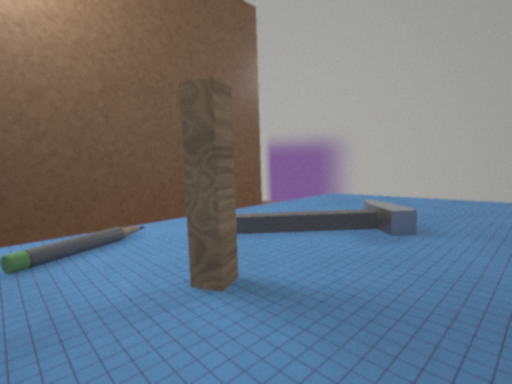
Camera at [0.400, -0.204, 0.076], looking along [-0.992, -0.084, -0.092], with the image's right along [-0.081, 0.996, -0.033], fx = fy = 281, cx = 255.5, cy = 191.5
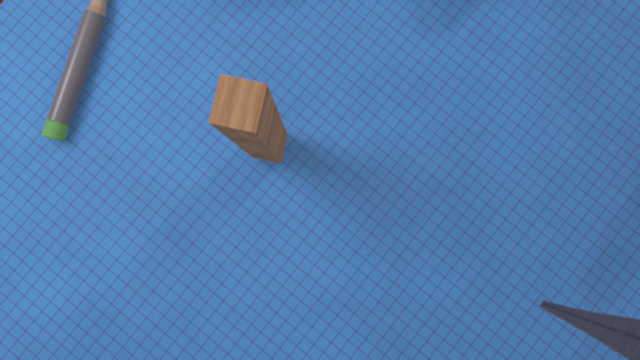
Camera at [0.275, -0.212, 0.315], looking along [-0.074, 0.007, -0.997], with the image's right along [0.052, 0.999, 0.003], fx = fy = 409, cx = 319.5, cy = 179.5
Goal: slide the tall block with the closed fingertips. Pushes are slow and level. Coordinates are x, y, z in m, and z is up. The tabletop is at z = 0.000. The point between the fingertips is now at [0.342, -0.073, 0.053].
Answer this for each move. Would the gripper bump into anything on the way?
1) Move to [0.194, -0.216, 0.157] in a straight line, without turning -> No
